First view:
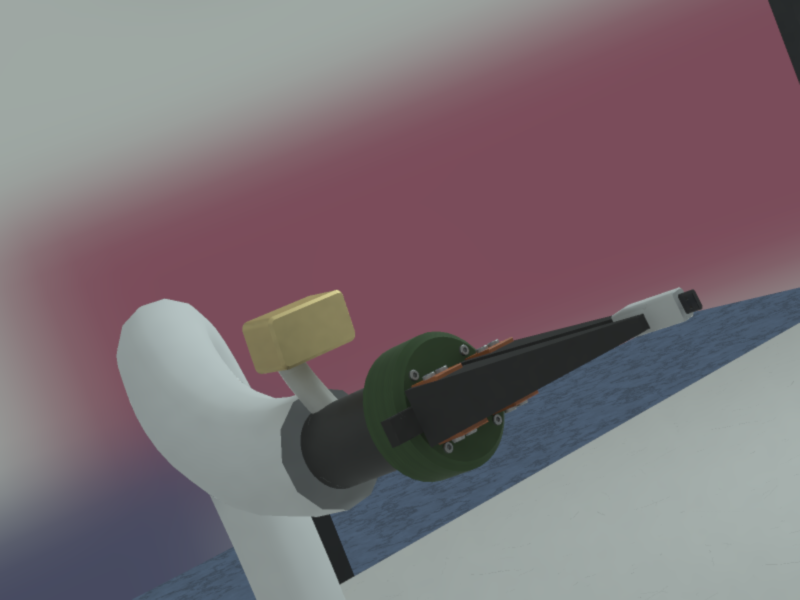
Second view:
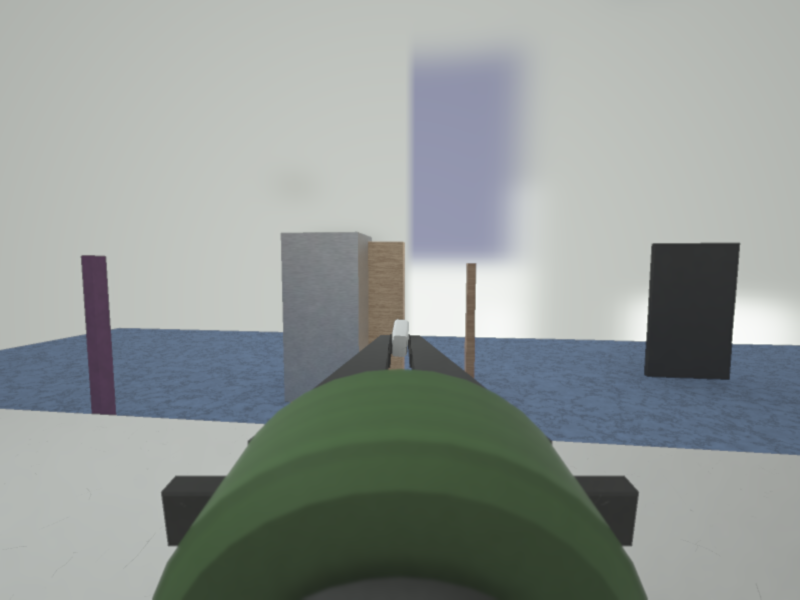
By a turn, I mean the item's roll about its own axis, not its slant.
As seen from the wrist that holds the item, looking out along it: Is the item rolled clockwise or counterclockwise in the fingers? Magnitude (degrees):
4° clockwise

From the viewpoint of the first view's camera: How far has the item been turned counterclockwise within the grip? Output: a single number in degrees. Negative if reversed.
4

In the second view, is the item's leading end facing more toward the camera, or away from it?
Away
